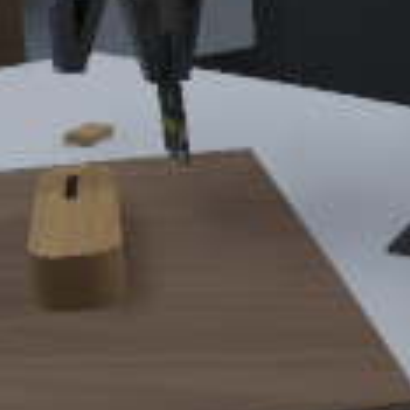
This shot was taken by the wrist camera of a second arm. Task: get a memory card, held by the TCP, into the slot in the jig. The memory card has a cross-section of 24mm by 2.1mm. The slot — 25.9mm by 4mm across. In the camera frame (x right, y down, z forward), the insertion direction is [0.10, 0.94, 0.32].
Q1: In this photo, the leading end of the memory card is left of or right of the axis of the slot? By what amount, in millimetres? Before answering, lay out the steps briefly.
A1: Lower end at (177, 157), slot at (71, 185)
Gap along the axis ≈ 4.8 mm
Pushed straight in, it lands at (178, 171)
Its miss has a component of 108.2 px right
Scale that way ≈ 3.06 px/mm
Offset = 108.2 / 3.06 = 35.4 mm
Answer: 35.4 mm right

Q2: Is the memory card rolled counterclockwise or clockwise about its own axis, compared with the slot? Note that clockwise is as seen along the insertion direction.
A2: counterclockwise

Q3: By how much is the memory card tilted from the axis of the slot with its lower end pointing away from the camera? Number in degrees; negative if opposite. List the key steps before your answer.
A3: If it were straight, the memory card would be seen about 74° from end-on
It's seen about 76° from end-on
Its top leans 76 - 74 = 2° farther from the camera, so its lower end points closer to the camera
Answer: -2
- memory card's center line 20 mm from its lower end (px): (170, 97)
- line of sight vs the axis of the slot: 73°
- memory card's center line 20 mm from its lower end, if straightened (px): (173, 97)
